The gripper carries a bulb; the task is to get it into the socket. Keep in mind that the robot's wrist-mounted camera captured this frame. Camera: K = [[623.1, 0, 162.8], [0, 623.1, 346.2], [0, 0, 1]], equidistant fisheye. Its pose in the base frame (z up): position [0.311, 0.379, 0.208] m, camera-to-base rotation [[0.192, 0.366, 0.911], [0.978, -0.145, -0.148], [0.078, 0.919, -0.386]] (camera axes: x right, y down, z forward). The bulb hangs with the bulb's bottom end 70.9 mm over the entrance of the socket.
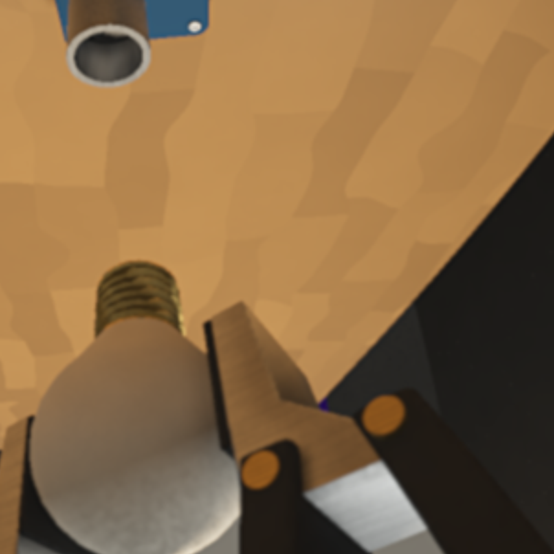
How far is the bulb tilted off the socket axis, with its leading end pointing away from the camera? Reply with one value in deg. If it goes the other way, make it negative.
+21
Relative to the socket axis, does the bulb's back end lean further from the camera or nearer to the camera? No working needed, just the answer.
Nearer
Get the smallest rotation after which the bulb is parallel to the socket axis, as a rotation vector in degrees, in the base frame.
[3, 21, 0]
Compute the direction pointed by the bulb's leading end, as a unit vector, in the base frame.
[0.36, -0.05, -0.93]
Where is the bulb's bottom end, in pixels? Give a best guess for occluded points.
(137, 290)
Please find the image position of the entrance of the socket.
(108, 57)
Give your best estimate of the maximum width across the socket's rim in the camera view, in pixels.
70
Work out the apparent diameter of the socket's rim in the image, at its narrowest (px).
51
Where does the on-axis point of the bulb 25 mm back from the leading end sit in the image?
(141, 385)
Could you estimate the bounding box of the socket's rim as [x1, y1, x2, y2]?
[73, 30, 143, 82]
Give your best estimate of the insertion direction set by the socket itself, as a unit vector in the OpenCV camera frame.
[-0.08, -0.92, 0.39]
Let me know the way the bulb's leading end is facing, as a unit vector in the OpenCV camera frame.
[-0.06, -0.72, 0.69]
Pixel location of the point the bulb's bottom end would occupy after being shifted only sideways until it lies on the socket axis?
(118, 292)
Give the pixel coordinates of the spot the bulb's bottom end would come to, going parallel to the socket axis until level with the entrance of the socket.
(122, 56)
